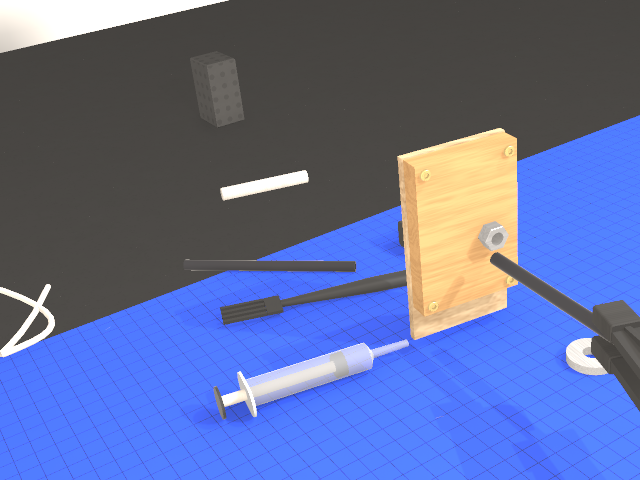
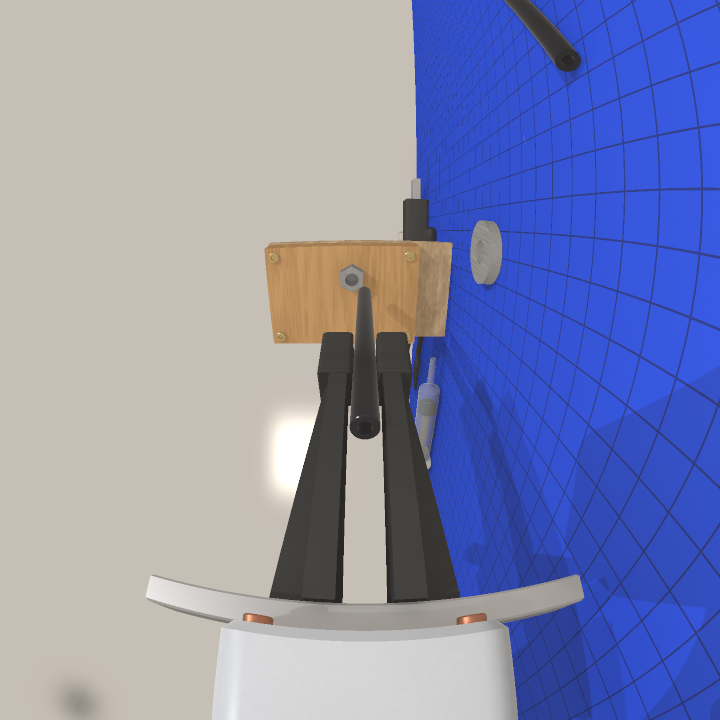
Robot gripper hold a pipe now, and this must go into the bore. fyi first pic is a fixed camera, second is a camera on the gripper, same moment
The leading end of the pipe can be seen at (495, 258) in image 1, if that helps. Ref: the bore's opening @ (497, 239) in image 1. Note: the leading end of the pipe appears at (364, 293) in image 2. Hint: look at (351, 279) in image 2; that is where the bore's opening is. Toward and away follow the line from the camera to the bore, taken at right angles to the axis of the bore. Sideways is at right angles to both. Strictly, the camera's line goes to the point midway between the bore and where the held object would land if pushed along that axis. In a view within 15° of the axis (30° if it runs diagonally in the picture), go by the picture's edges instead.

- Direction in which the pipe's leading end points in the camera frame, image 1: [-0.45, -0.37, 0.82]
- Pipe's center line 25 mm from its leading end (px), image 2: (364, 306)
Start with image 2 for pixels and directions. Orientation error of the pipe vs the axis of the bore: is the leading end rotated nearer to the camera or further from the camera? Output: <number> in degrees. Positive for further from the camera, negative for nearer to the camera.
3
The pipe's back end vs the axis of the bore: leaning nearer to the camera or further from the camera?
Nearer
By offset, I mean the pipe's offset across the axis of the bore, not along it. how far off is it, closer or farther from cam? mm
farther, 5 mm
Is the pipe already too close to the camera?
No
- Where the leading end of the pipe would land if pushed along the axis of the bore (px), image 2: (364, 289)
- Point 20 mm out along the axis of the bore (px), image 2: (350, 290)
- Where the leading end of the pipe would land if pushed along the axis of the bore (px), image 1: (488, 253)
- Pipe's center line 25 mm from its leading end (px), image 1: (524, 277)
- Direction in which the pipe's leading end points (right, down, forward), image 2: [0.00, -0.41, 0.91]
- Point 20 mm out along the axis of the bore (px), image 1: (519, 253)
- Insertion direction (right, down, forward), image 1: [-0.40, -0.38, 0.83]
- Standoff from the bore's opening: 7 mm
